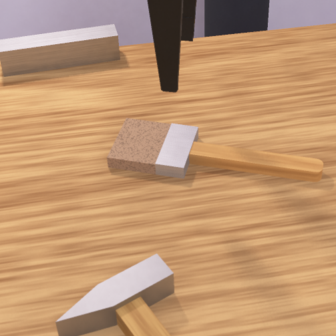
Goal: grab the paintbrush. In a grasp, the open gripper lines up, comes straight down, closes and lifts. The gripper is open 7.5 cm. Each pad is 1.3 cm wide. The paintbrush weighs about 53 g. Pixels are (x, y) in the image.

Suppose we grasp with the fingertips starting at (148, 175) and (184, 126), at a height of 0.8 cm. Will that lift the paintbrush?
Yes
